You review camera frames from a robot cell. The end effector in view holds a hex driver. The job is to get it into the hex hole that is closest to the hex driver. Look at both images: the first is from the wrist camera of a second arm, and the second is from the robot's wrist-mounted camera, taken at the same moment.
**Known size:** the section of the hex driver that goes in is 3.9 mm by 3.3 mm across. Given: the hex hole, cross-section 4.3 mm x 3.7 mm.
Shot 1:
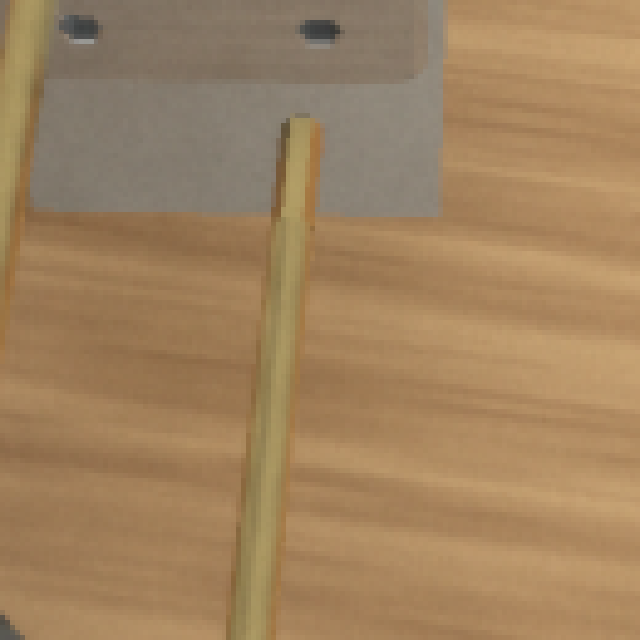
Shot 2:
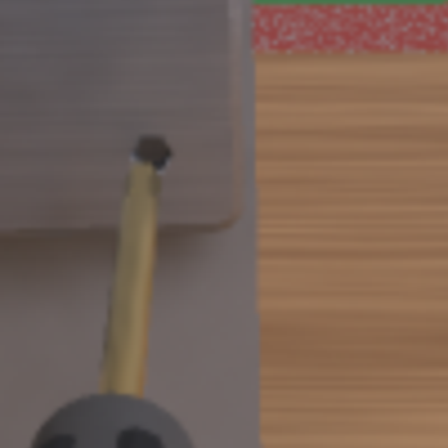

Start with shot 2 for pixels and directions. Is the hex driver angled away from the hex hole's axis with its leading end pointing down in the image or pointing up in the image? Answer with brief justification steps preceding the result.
Leading end at (143, 177)
50 mm back along its center line: (123, 368)
If it were straight, that would be at (148, 309)
The difference has a component of 60.1 px down in the image
At about 11.18 px/mm, that's 60.1 / 11.18 = 5.4 mm
Its tail end leans asin(5.4 / 50) = 6° that way, so its leading end points up in the image
Answer: Up
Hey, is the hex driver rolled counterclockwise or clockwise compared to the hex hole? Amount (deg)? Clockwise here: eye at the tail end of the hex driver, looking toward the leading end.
Can't tell exactly from this view: somewhere between 16° clockwise and 15° counterclockwise. I'd look again from closer, or from another side.
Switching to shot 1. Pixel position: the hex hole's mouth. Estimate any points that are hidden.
(319, 33)
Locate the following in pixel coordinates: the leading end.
(302, 123)
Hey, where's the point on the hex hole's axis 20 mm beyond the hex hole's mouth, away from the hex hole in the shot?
(309, 222)
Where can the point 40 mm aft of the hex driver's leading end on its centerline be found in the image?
(256, 579)
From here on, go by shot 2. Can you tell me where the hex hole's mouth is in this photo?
(152, 154)
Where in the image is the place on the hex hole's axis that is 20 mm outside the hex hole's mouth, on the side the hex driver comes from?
(154, 197)
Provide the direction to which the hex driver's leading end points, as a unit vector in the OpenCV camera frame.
[0.07, -0.35, 0.94]
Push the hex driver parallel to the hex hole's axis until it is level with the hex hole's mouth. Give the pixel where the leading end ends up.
(142, 157)
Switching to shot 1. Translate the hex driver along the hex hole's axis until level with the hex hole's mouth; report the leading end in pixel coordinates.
(307, 34)
